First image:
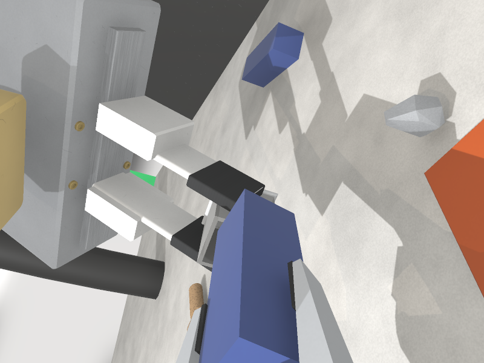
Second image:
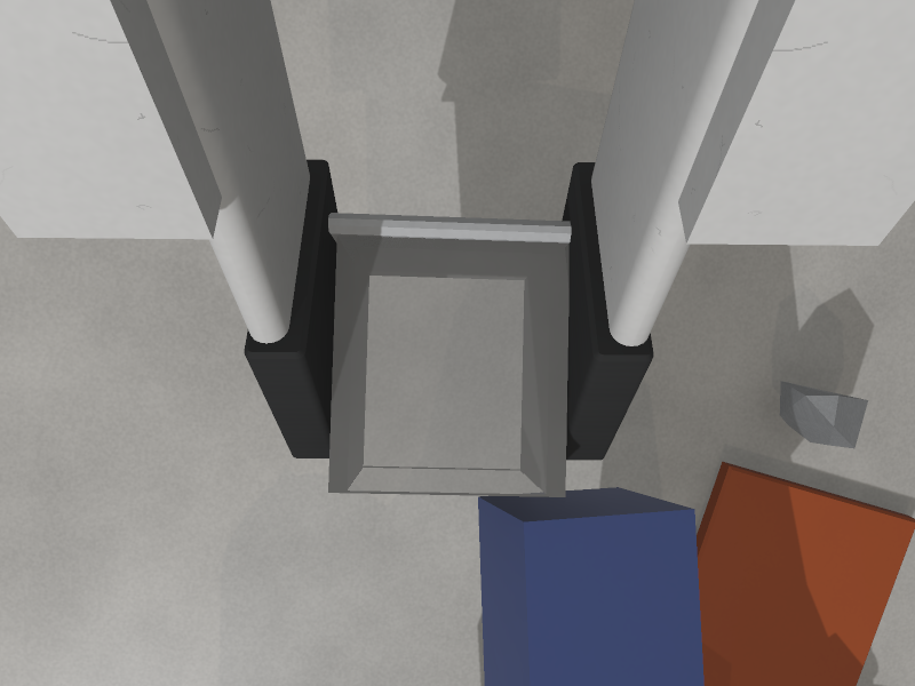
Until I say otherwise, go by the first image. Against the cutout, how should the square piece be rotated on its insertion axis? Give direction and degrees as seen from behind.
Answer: Anticlockwise 10°
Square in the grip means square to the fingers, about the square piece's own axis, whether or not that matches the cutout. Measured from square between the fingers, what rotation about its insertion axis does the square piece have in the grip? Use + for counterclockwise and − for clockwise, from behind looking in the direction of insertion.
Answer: 26°
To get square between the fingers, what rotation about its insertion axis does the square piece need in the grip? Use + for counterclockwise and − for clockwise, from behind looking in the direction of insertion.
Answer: -26°
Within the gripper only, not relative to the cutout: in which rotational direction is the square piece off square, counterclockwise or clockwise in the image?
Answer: Counterclockwise
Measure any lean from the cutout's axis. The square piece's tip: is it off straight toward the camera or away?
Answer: Away, by 3°.
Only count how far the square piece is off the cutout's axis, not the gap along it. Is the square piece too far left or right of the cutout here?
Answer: right
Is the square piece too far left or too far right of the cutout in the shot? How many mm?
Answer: Right, 7.9 mm
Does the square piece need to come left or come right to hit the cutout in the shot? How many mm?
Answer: Left, 7.9 mm
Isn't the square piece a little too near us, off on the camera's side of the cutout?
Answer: Yes
